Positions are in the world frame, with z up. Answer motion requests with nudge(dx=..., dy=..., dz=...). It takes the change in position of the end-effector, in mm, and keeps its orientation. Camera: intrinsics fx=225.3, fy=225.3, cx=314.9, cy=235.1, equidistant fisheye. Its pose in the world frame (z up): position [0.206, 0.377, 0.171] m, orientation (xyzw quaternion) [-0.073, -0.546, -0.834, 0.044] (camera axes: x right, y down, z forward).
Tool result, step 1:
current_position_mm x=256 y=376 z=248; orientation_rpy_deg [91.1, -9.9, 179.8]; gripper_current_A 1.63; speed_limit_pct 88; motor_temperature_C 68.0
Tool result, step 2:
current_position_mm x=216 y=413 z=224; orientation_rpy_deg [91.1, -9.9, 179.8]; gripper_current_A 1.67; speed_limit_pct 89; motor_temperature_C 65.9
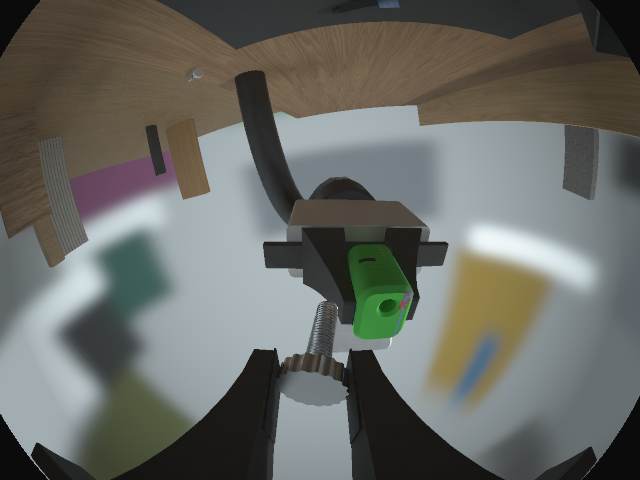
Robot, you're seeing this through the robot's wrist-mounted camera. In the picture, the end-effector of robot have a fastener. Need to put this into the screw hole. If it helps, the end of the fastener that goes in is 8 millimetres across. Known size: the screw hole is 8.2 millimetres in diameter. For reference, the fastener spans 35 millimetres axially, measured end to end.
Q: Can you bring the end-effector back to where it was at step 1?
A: nudge(dx=40, dy=-37, dz=24)
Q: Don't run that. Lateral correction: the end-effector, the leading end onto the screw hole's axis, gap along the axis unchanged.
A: nudge(dx=-26, dy=0, dz=14)
